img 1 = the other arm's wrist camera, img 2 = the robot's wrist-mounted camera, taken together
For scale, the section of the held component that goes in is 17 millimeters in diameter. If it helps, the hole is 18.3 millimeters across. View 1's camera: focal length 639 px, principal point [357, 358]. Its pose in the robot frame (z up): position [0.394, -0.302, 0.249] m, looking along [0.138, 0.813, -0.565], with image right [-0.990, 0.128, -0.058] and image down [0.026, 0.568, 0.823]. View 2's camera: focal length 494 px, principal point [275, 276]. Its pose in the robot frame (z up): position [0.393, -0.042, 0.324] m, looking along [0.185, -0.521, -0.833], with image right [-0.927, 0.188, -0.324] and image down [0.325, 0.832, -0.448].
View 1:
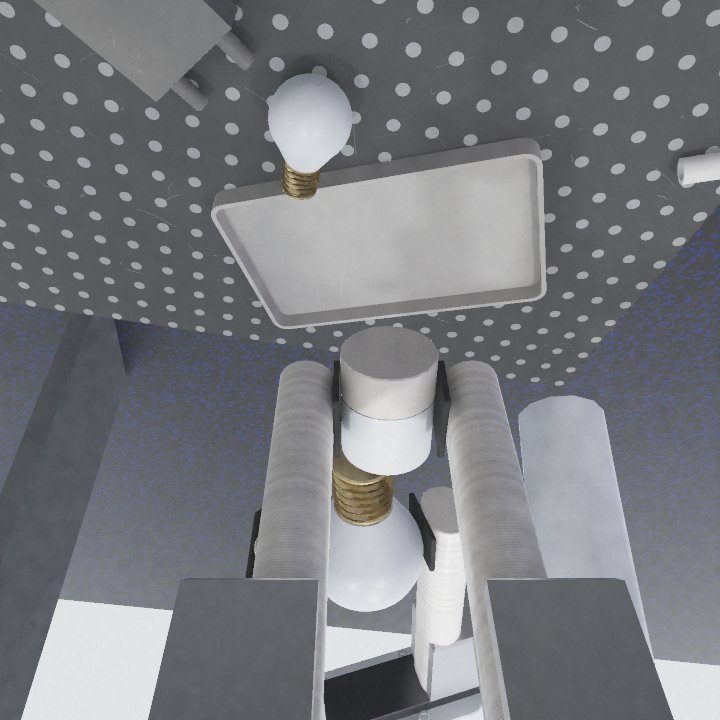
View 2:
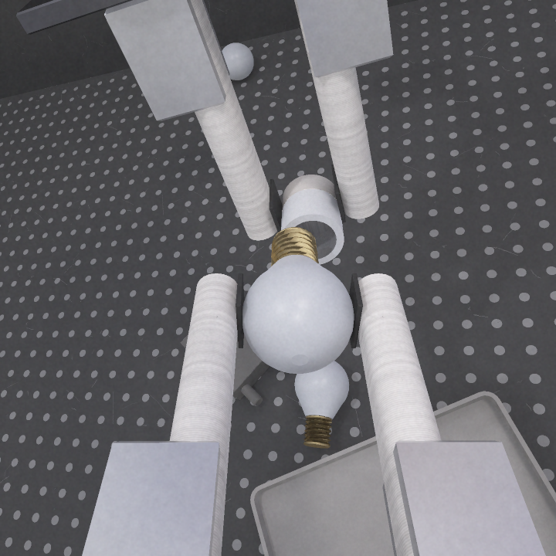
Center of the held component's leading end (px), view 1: [361, 459]
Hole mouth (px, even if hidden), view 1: [386, 443]
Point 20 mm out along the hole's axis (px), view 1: [384, 495]
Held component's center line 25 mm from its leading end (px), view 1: [364, 521]
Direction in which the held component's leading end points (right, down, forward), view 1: [-0.03, -0.81, -0.58]
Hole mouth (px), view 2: [312, 240]
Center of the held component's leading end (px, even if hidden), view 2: [293, 244]
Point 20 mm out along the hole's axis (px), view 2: [313, 274]
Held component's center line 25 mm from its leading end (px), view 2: [296, 289]
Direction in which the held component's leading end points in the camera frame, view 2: [0.00, -0.65, 0.76]
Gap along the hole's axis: 3.5 mm
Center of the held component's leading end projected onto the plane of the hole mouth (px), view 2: [293, 238]
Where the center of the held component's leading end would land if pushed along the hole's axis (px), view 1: [361, 450]
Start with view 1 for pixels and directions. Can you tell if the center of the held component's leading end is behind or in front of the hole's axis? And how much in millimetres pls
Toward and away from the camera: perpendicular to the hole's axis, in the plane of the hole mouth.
2.9 mm in front
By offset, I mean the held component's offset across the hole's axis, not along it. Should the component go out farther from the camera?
Yes
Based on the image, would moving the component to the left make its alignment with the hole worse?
Yes
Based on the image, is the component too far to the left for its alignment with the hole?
Yes
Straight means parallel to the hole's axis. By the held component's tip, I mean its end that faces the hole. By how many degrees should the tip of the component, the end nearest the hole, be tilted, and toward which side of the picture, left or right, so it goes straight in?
2° to the right
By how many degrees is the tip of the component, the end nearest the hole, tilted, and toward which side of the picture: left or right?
2° to the left
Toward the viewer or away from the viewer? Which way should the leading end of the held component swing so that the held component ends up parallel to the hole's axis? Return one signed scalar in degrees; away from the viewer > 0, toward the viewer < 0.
1
